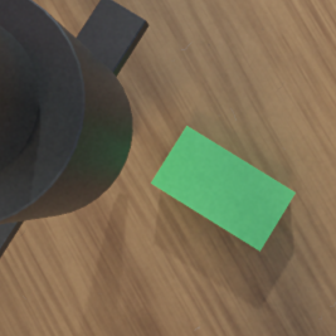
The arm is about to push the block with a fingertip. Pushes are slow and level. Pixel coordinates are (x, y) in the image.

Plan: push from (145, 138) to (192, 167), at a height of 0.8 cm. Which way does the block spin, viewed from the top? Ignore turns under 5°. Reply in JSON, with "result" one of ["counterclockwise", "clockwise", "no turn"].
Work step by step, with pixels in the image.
In the image, it goes mostly right.
The center of mass is at (224, 187).
The push's line passes through the center of mass.
Pushing right, through the center of mass, slides it with almost no turn.
Answer: {"result": "no turn"}
